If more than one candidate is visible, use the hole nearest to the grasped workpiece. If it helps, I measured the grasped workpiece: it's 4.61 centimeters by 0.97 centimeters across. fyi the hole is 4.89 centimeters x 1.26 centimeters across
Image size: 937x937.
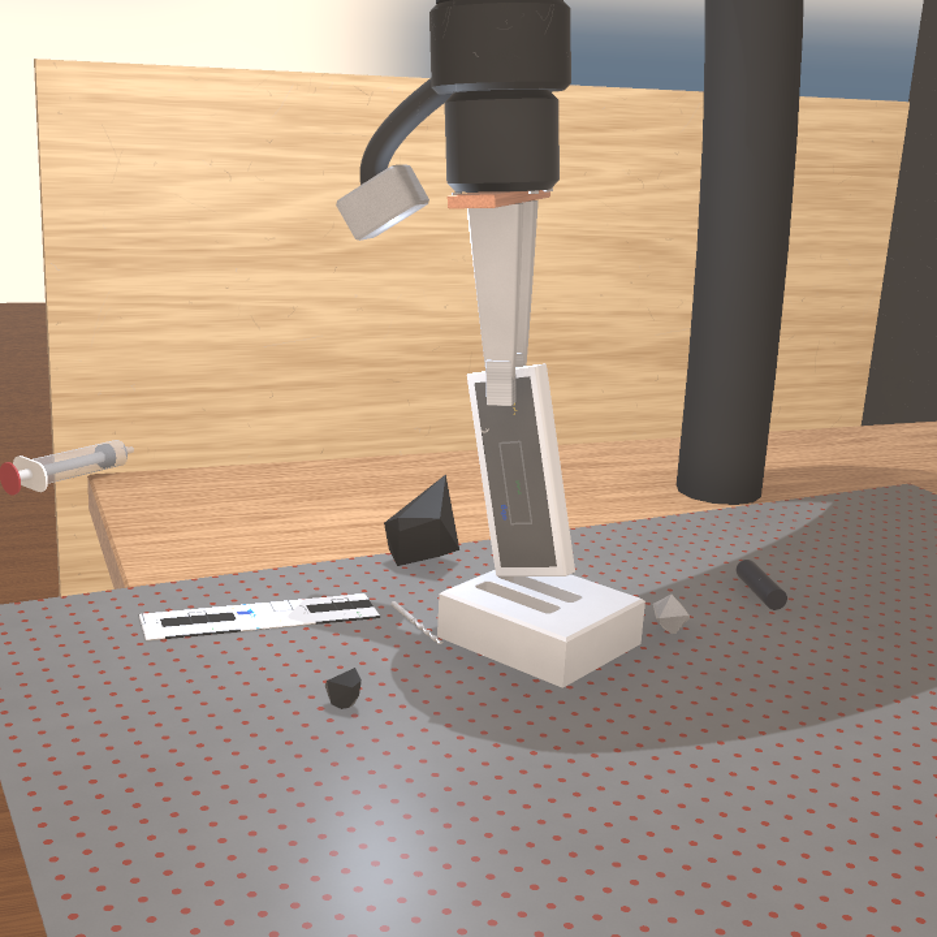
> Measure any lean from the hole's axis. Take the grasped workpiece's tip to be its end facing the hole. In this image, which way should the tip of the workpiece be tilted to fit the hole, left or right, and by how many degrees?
Left, 12 degrees

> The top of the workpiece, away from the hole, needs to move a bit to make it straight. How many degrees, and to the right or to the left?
12° to the right

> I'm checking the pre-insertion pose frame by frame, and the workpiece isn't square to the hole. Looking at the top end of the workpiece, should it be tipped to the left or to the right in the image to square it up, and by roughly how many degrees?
To the right, about 12°

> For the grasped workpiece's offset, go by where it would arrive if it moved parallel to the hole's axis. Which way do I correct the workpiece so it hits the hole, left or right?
right

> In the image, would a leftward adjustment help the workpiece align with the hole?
No

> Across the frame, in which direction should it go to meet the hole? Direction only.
right

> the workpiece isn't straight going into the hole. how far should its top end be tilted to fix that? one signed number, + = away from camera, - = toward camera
-11°

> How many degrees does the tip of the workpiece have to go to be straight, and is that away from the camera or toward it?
11°, away from the camera
